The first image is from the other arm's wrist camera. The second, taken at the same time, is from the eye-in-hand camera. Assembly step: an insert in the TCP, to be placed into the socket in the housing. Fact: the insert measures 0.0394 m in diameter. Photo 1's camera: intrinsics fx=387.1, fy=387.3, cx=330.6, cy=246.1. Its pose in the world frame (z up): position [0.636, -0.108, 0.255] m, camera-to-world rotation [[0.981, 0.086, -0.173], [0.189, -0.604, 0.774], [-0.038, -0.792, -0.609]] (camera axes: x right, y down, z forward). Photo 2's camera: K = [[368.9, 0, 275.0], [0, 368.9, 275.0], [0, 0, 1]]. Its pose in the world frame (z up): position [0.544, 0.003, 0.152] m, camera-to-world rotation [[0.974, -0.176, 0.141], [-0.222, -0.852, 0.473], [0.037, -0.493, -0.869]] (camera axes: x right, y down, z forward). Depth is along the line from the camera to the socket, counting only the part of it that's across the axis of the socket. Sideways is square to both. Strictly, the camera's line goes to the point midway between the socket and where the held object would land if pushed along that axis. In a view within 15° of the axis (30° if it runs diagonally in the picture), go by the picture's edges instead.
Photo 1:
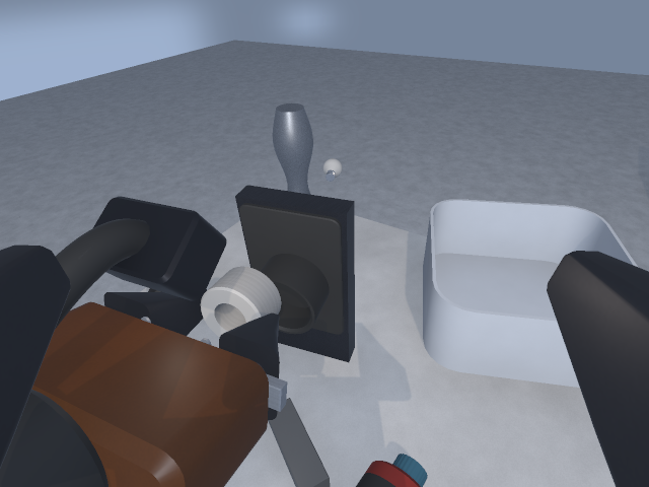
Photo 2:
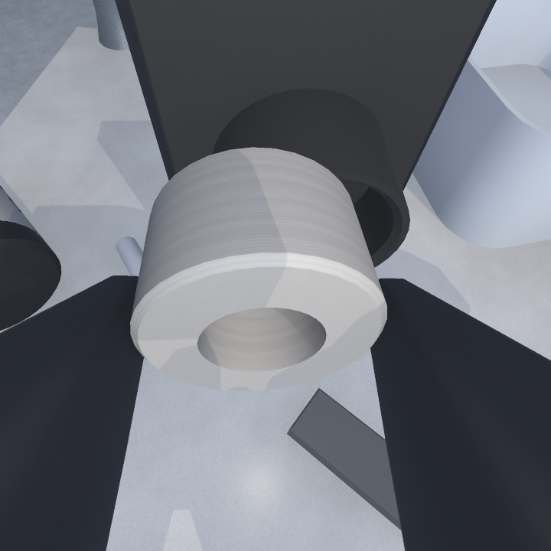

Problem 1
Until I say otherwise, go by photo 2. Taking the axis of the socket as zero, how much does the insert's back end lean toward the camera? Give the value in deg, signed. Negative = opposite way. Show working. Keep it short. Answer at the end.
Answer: Leading end at (254, 237)
20 mm back along its center line: (261, 325)
If it were straight, that would be at (259, 334)
The difference has a component of 7.3 px toward the camera
At about 2.25 px/mm, that's 7.3 / 2.25 = 3.2 mm
Its back end leans asin(3.2 / 20) = 9° that way, so its leading end points away from the camera
Answer: 9

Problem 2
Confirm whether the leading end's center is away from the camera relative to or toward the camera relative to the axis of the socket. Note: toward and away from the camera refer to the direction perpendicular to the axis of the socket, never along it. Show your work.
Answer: Photo 2: leading end at (254, 237), socket at (309, 243)
Photo 1: leading end at (251, 295), socket at (279, 307)
Let g be the gap along the axis, d the offset away from photo 2's camera, and s the offset to the right in photo 2
s ≈ -11.6 mm
In photo 2 it looks -2.6 mm out along the axis: 0.83 g + 0.55 d + 0.04 s = -2.6
In photo 1 it looks -18.5 mm across the axis (right is positive): 0.57 d + 0.82 s = -18.5
Solving: g = 7.9 mm, d = -15.8 mm
Answer: Toward

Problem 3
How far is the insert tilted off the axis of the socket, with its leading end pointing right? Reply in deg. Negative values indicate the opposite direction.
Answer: -2

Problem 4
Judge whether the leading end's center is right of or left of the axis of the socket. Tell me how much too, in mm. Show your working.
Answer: Leading end at (254, 237), socket at (309, 243)
Gap along the axis ≈ 7.9 mm
Pushed straight in, it lands at (253, 206)
Its miss has a component of 51.7 px left
Scale that way ≈ 4.46 px/mm
Offset = 51.7 / 4.46 = 11.6 mm
Answer: 11.6 mm left
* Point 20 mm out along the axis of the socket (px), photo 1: (265, 331)
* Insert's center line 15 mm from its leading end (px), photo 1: (238, 309)
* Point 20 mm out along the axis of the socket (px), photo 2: (319, 320)
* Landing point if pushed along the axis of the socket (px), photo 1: (257, 286)
